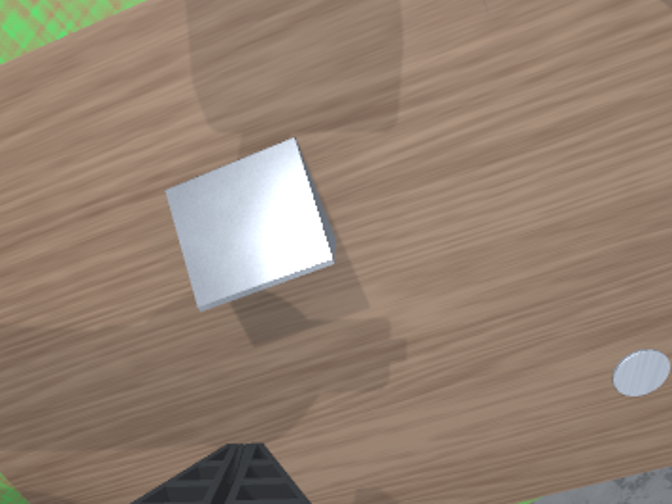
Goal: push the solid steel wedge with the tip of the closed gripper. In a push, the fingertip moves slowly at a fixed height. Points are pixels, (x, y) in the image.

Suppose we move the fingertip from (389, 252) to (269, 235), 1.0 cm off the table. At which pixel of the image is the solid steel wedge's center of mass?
(256, 235)

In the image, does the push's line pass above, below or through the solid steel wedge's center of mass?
Through it

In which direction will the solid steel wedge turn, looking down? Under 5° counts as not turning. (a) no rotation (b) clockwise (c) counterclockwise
a
